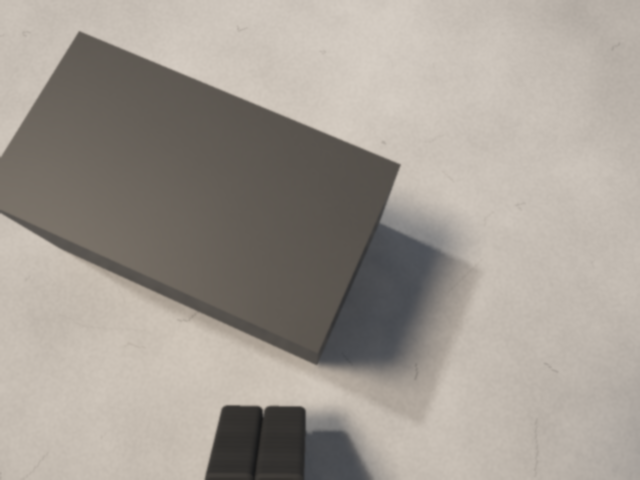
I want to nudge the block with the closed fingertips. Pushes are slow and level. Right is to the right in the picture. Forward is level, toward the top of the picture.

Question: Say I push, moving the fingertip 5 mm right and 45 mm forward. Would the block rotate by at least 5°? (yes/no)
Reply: yes

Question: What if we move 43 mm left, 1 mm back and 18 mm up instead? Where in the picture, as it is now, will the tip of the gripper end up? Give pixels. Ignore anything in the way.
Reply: (8, 431)
